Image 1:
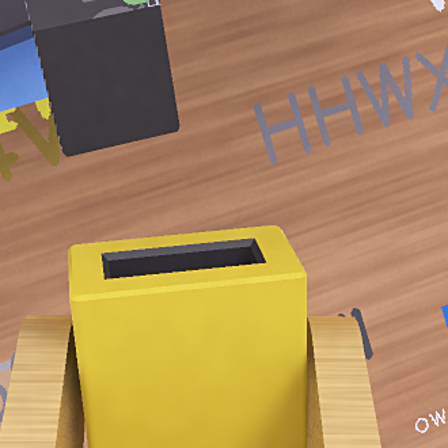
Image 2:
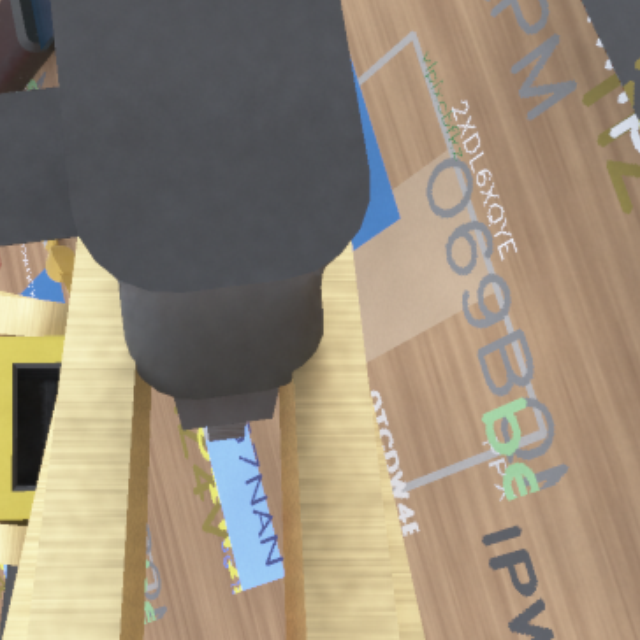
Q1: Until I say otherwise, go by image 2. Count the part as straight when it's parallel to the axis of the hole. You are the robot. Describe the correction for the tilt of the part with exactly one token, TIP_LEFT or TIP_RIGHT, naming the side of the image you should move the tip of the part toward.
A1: TIP_LEFT
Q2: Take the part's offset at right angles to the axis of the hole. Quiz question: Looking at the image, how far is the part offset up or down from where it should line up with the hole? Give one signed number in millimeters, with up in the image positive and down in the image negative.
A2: +5 mm
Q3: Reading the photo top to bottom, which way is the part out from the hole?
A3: Toward the top
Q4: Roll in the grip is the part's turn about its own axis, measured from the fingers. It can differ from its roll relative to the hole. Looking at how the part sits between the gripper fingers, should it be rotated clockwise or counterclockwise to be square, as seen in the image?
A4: Clockwise
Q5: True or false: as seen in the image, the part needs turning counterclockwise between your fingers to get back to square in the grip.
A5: False
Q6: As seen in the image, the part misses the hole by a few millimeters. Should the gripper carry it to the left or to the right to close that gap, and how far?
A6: To the left, 21 mm
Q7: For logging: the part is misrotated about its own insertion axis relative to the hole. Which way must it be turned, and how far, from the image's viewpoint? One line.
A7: clockwise 6 degrees
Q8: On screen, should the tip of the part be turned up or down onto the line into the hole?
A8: up
